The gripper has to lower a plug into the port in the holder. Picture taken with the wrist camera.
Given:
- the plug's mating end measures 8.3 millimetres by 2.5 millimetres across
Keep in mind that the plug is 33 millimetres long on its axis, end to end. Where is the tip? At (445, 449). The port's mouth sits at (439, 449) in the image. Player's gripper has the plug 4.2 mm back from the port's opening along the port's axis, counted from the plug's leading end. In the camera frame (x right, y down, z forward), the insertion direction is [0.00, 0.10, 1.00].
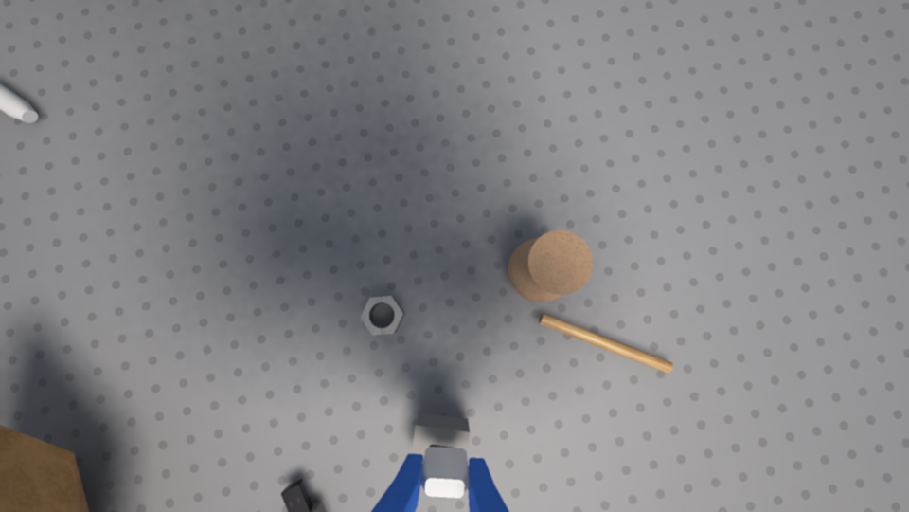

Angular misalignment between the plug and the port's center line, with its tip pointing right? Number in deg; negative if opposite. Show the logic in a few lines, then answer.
Tip at (445, 449)
30 mm back along its center line: (444, 484)
If it were straight, that would be at (444, 484)
The difference has a component of 0.5 px right
At about 3.26 px/mm, that's 0.5 / 3.26 = 0.2 mm
Its back end leans asin(0.2 / 30) = 0° that way
Answer: 0
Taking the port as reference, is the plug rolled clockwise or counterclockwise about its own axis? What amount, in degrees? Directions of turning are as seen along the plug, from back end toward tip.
counterclockwise, 4°
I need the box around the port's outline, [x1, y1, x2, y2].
[428, 444, 451, 454]
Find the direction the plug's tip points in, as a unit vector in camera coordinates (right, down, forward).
[0.00, 0.10, 0.99]
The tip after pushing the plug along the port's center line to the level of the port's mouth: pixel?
(446, 445)
